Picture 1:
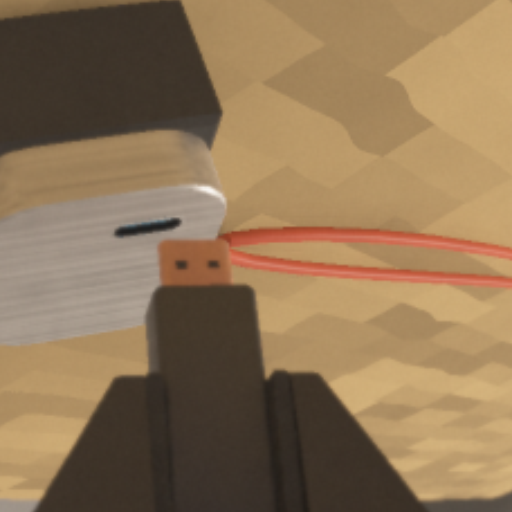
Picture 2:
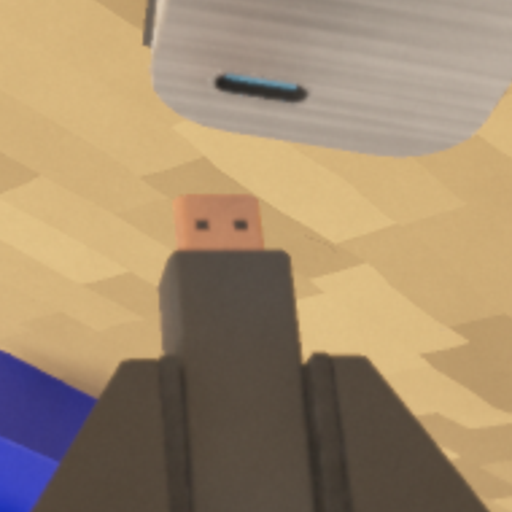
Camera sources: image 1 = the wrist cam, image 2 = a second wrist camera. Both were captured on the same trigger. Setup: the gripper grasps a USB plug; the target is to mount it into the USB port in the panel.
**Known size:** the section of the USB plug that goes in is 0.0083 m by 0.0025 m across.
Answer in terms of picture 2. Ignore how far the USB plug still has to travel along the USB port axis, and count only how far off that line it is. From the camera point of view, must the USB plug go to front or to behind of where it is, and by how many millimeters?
To front, 8.1 mm
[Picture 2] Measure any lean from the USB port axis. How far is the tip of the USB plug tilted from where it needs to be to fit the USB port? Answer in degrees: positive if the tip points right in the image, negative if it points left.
-10°
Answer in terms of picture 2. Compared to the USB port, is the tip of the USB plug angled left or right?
Left.
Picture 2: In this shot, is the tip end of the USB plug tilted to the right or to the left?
It's tilted to the left.
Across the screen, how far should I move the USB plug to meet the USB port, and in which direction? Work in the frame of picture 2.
3.5 mm to the right
